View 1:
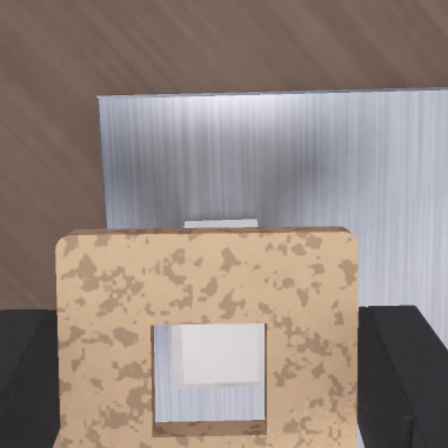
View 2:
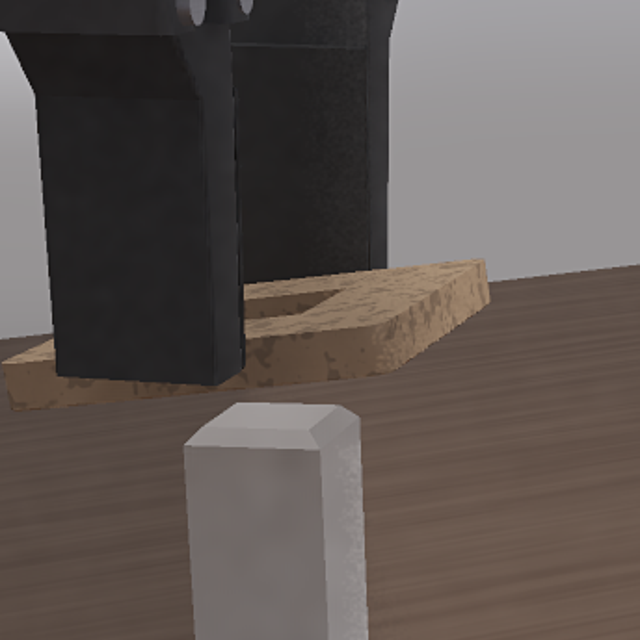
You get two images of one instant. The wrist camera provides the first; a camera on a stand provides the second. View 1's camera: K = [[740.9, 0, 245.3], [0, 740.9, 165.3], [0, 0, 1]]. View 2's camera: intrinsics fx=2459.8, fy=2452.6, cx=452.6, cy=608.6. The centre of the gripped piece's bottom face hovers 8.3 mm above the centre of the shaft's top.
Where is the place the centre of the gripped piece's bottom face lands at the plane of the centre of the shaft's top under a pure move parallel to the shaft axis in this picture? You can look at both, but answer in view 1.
[210, 346]

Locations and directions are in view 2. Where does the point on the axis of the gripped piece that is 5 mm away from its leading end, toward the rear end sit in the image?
[255, 315]

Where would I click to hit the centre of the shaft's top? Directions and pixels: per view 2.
[272, 415]

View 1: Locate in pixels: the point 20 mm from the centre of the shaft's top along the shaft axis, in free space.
[219, 405]

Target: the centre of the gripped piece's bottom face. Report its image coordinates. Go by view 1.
[209, 367]

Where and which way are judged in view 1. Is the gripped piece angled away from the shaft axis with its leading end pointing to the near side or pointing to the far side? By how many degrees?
Far side, 7°

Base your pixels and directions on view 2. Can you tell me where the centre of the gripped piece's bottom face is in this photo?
[261, 354]

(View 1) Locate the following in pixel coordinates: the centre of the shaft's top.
[220, 348]

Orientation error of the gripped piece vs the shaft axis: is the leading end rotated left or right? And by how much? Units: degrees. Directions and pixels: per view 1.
0°

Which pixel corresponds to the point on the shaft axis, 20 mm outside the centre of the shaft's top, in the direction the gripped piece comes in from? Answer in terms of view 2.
[264, 260]

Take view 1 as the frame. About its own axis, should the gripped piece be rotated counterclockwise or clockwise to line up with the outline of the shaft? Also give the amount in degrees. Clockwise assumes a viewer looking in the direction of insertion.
Counterclockwise, 1°

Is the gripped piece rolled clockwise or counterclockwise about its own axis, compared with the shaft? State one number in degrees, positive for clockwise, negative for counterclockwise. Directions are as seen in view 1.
1

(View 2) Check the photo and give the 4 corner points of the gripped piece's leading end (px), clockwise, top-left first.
[4, 413], [155, 337], [494, 301], [391, 375]

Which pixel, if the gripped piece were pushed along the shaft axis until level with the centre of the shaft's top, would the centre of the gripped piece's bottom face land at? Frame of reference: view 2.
[265, 418]
